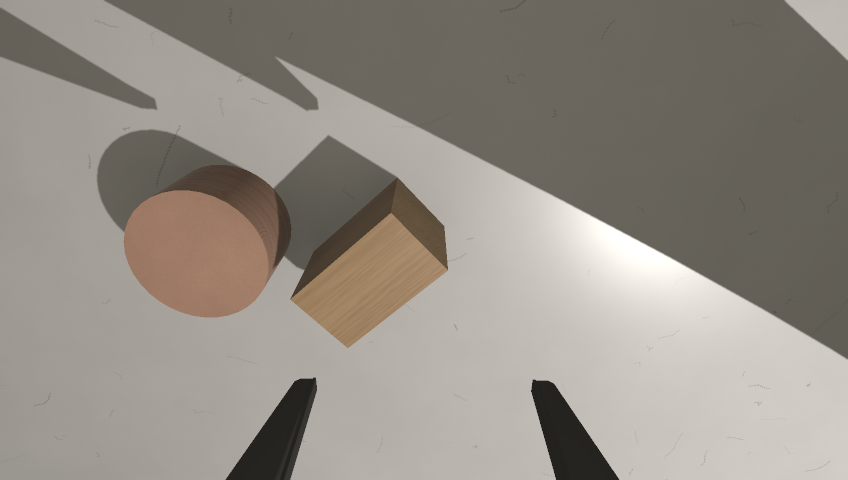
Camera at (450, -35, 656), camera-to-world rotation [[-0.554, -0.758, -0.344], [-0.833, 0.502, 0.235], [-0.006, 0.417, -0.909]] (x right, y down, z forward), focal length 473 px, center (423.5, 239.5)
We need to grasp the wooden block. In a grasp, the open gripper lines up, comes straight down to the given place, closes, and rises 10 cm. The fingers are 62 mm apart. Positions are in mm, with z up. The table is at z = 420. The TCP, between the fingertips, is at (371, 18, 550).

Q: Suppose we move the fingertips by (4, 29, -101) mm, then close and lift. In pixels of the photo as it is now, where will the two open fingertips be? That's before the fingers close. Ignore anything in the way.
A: (309, 262) and (435, 263)

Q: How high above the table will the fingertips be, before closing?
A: 28 mm

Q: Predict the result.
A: It's held firmly, and lifts cleanly.
